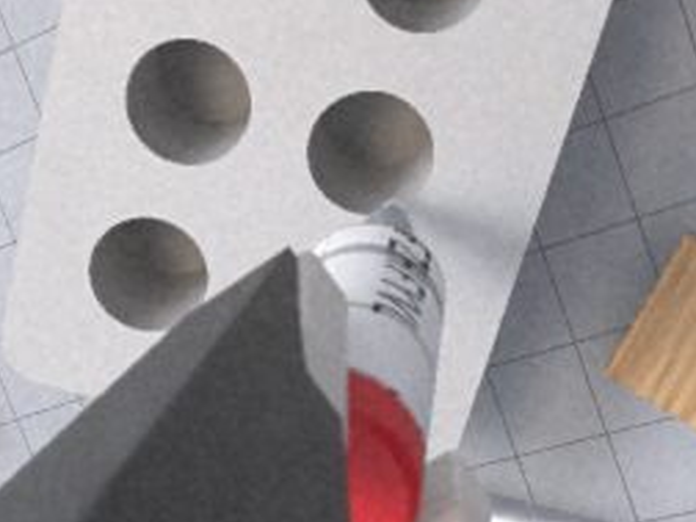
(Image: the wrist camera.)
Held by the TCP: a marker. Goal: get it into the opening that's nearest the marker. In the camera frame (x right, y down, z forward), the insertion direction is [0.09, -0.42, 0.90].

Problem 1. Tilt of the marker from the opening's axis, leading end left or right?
right
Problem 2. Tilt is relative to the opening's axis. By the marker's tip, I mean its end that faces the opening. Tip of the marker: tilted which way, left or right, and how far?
3° to the right
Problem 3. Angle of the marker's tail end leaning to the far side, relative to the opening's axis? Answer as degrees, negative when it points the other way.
0
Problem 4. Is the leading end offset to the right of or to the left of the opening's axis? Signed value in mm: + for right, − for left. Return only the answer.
4.2
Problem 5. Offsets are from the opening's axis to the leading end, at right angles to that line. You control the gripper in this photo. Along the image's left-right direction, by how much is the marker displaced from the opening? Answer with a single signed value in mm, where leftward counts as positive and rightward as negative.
-4.2 mm
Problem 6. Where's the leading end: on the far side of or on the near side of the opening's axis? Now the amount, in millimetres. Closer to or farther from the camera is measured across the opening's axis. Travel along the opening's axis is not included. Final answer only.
far side, 6.0 mm
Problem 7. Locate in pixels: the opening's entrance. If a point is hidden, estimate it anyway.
(370, 154)
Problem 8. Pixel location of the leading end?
(395, 203)
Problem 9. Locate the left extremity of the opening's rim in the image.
(307, 146)
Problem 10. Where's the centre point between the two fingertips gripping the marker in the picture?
(341, 413)
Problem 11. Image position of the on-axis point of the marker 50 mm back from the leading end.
(361, 333)
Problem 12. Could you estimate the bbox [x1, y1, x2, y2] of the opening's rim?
[307, 90, 433, 215]
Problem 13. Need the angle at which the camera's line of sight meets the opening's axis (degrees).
15 deg
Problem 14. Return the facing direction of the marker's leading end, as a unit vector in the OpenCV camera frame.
[0.14, -0.40, 0.90]
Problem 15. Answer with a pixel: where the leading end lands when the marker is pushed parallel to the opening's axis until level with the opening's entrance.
(395, 200)
